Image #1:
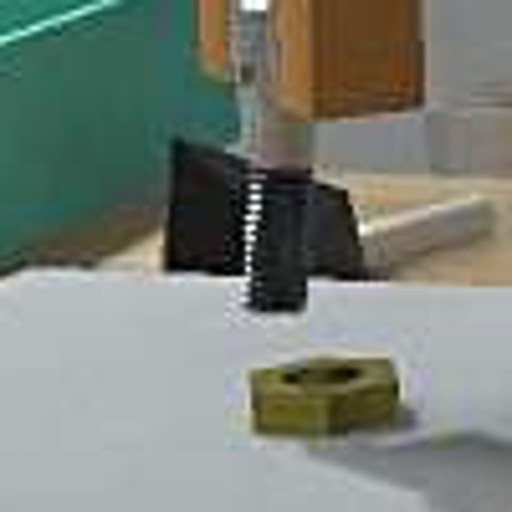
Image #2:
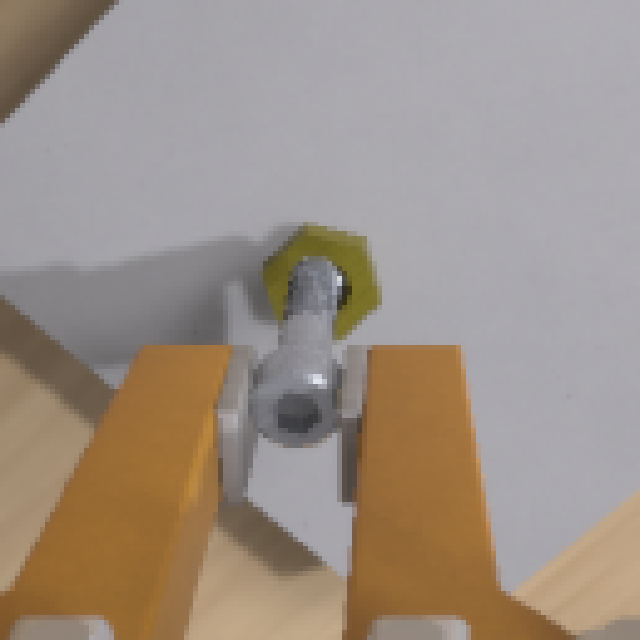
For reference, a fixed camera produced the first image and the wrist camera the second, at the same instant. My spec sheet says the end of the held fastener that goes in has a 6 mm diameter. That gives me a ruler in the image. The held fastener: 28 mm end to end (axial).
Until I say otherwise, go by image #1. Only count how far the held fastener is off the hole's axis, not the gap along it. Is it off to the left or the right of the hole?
left

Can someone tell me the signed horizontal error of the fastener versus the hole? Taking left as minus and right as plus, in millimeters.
-4.0 mm

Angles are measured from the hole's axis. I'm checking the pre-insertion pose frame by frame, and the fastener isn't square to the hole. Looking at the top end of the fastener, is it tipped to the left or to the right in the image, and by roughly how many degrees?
To the right, about 5°

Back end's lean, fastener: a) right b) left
a

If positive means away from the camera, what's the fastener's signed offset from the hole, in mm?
-1.4 mm

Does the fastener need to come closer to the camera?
No.

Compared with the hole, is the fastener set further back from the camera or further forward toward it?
Further forward
